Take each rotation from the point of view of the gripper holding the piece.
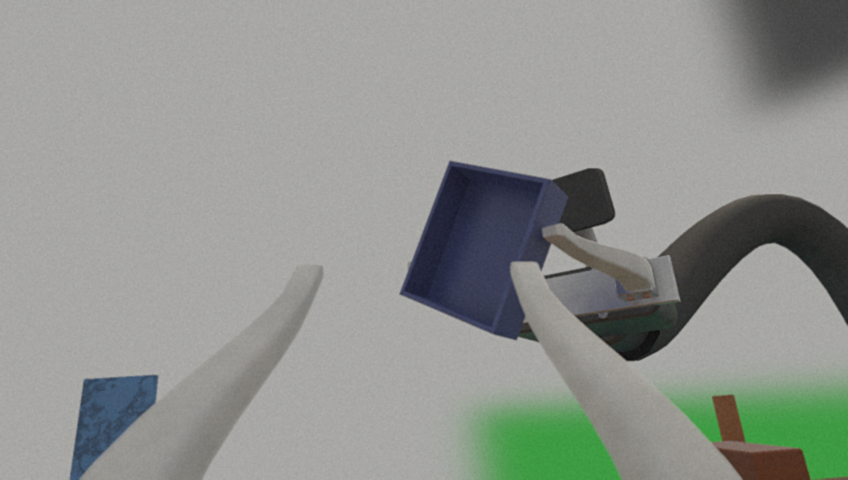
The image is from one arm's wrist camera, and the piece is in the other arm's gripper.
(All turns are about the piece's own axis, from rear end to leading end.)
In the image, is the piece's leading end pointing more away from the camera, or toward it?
Toward

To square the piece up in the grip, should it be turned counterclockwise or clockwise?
Clockwise
